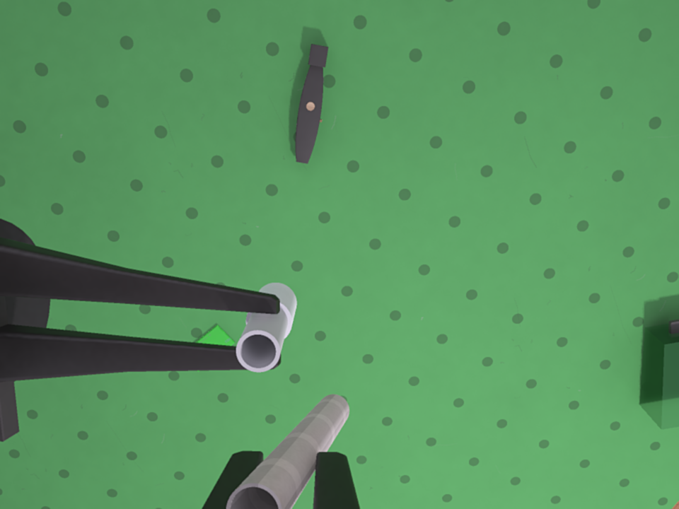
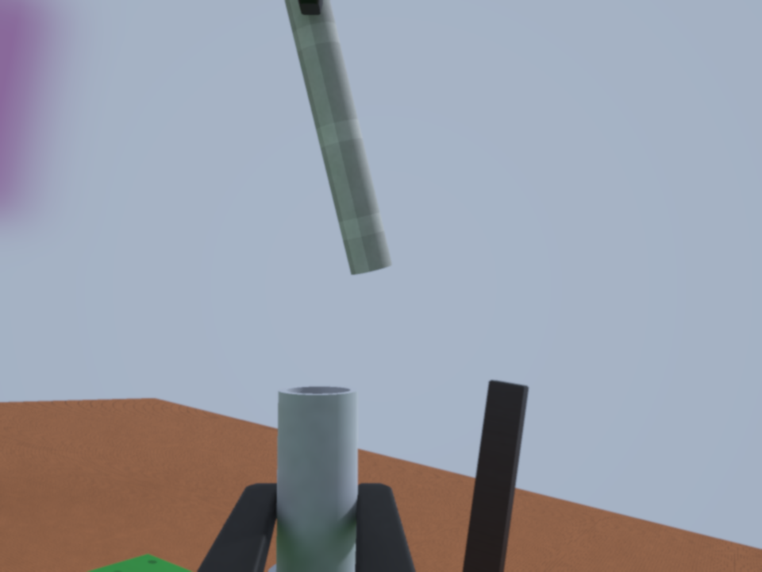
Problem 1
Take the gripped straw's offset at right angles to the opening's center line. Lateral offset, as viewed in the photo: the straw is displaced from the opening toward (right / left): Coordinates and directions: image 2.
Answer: Right
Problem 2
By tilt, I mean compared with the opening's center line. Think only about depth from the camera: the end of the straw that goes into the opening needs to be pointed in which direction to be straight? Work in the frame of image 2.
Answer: Toward the camera
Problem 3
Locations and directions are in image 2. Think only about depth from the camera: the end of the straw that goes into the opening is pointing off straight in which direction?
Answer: Away from the camera
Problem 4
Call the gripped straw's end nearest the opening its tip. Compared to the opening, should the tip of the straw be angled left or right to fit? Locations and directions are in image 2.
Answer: Left.
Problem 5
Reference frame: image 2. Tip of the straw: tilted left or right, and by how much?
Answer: Right by 14°
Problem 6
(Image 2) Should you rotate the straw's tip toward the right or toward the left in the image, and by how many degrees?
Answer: Toward the left, 14°
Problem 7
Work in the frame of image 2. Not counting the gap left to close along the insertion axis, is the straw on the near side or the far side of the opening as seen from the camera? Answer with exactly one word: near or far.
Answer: far
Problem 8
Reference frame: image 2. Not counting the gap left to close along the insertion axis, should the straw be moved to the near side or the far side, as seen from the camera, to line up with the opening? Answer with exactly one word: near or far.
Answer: near
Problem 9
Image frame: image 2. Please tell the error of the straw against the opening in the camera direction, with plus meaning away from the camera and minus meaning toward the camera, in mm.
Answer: +23.4 mm
